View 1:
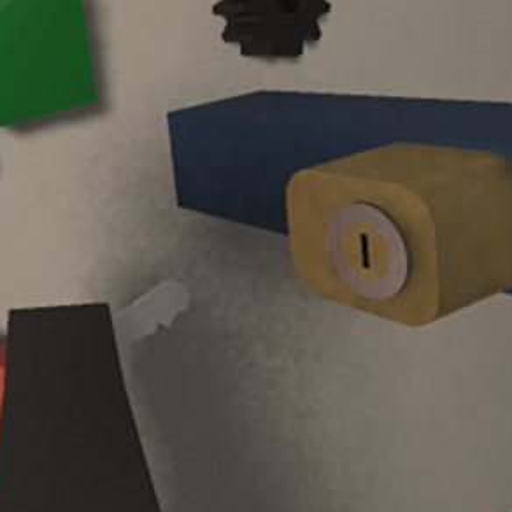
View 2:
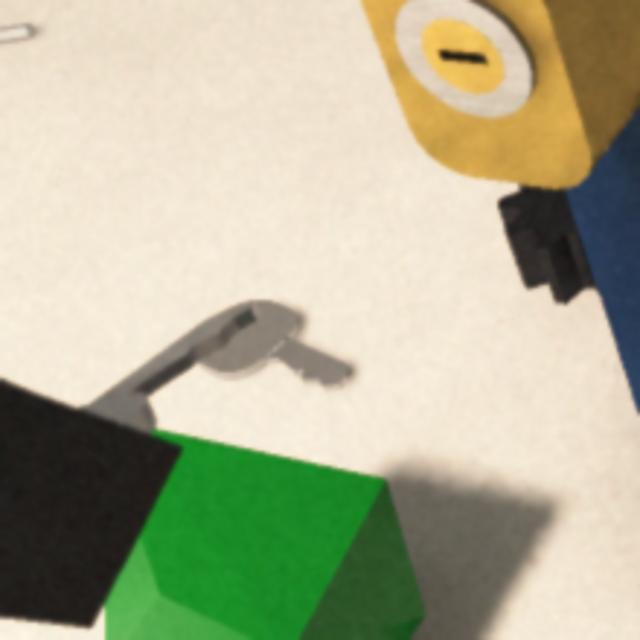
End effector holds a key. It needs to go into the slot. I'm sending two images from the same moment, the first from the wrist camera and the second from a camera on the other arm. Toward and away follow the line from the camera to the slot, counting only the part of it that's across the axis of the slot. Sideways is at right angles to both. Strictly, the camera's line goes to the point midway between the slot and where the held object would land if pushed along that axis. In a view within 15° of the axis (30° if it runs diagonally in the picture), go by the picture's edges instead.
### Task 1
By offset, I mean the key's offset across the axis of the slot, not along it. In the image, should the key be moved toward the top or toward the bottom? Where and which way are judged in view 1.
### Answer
Bottom
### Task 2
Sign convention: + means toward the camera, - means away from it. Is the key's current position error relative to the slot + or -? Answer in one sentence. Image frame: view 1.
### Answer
The error is -.
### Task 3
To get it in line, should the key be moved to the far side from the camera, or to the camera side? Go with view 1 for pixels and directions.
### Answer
To the camera side, 4 mm.
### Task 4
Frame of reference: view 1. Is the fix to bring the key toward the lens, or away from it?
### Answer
Toward the lens, 4 mm.
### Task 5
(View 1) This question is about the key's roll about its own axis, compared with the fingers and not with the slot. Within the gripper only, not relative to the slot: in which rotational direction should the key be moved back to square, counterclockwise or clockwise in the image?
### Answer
Clockwise
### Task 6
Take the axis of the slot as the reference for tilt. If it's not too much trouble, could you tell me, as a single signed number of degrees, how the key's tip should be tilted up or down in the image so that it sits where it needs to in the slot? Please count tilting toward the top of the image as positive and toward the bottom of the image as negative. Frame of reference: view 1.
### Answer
-12°
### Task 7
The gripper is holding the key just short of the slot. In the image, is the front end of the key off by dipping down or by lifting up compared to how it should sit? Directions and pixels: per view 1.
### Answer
up
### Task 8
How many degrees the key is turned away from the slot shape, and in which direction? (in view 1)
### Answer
18° counterclockwise
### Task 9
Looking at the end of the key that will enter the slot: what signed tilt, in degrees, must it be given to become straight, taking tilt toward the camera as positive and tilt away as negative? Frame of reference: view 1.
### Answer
13°
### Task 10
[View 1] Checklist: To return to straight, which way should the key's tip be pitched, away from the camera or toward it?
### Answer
The tip should be pitched 13° toward the camera.
